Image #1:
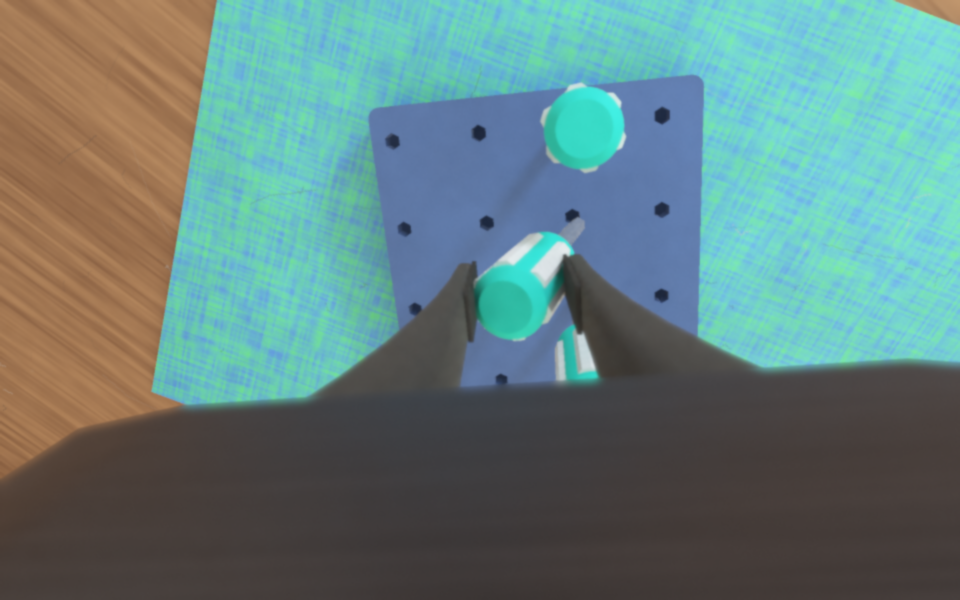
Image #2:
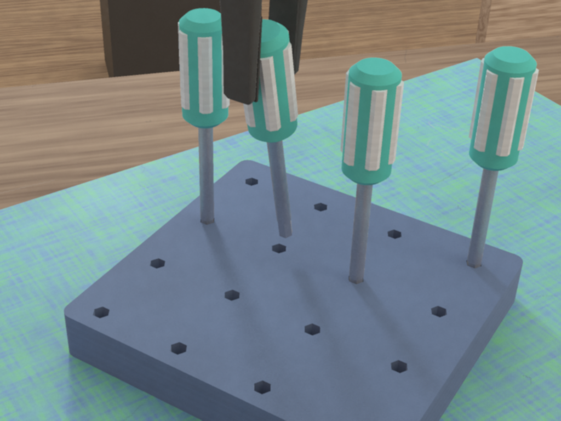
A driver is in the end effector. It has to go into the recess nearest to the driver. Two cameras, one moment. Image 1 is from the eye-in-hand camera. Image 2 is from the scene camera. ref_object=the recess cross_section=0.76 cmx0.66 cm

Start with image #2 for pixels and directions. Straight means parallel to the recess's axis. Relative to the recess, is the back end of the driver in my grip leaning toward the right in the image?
No
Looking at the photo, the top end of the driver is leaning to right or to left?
left
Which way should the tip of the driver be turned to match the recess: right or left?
Left
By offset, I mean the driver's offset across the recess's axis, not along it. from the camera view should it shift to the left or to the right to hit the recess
to the left
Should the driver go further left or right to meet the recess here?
left
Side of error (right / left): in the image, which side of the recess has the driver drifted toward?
Right
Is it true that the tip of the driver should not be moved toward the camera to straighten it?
No
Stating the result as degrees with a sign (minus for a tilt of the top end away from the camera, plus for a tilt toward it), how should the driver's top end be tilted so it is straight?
-11°
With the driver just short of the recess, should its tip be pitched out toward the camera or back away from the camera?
Out toward the camera
